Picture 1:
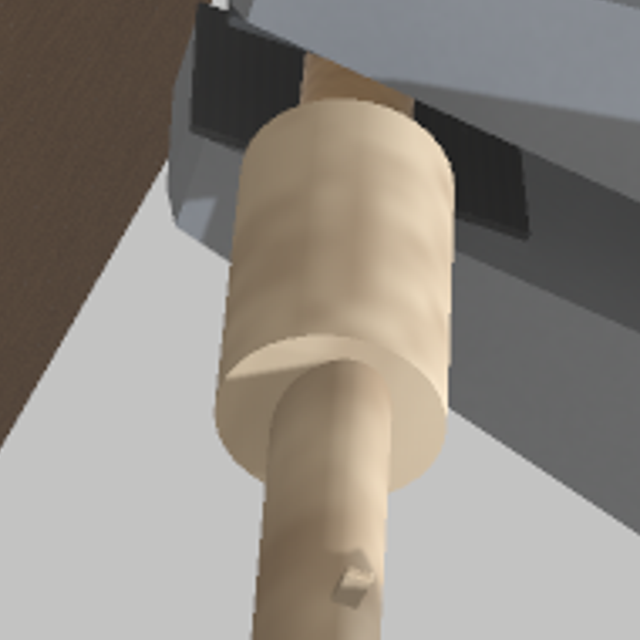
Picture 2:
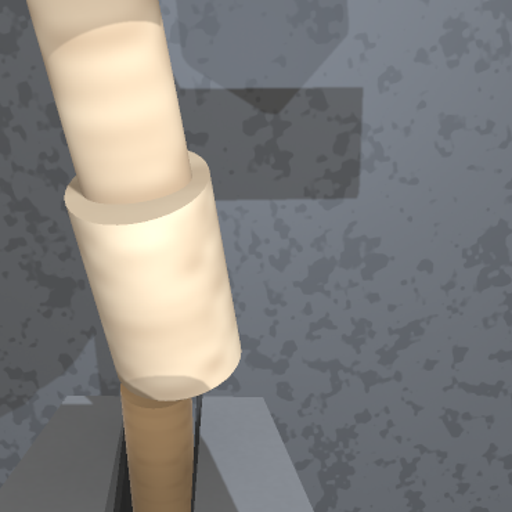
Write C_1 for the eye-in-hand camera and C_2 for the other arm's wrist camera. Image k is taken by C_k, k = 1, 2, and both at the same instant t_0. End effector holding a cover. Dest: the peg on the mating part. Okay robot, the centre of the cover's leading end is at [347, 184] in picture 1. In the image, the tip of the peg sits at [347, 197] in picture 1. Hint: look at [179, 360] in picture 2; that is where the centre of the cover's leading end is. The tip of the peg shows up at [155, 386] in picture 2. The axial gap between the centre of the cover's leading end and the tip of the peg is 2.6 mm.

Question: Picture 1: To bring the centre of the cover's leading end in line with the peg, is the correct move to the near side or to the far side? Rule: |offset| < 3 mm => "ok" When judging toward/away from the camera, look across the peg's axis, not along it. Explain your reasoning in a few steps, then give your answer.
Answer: Picture 1: leading end at [347, 184], peg at [347, 197]
Picture 2: leading end at [179, 360], peg at [155, 386]
Let g be the gap along the axis, d the offset away from picture 1's camera, and s the offset to the right in picture 1
s ≈ -0.1 mm
In picture 1 it looks -0.7 mm out along the axis: 0.52 g + 0.85 d = -0.7
In picture 2 it looks 2.3 mm out along the axis: 0.79 g - 0.09 d - 0.61 s = 2.3
Solving: g = 2.6 mm, d = -2.4 mm
=> ok

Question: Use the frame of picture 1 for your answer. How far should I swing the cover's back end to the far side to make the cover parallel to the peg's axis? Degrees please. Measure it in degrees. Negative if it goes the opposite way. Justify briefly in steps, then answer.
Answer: Leading end at [347, 184]
30 mm back along its center line: [319, 586]
If it were straight, that would be at [315, 518]
The difference has a component of 71.8 px to the far side
At about 15.9 px/mm, that's 71.8 / 15.9 = 4.5 mm
Its back end leans asin(4.5 / 30) = 9° that way, so its leading end points to the near side
=> -9
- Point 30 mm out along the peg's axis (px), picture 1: [316, 524]
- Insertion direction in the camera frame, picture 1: [0.00, -0.73, 0.68]
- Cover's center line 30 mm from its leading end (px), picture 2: [103, 44]
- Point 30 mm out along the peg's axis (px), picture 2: [132, 70]
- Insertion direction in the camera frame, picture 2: [0.00, 0.72, 0.70]
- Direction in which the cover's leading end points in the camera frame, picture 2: [0.14, 0.67, 0.73]
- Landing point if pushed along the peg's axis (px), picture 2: [180, 381]
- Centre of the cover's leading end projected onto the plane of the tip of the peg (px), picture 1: [350, 159]
